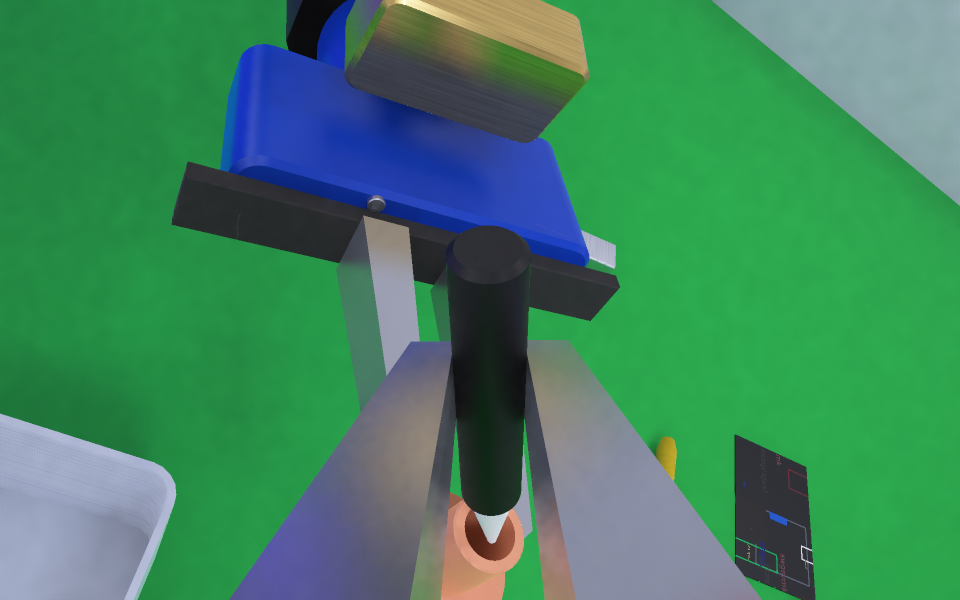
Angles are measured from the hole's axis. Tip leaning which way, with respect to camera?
Away from the camera.
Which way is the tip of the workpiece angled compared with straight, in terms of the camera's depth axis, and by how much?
Away from the camera, 21°
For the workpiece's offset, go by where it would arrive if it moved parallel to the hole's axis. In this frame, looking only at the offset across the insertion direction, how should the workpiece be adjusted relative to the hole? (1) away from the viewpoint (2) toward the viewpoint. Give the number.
1
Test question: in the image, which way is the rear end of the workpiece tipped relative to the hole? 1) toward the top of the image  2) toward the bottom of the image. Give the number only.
1
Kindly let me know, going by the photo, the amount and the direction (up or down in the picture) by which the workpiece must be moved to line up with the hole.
Up, 1 mm
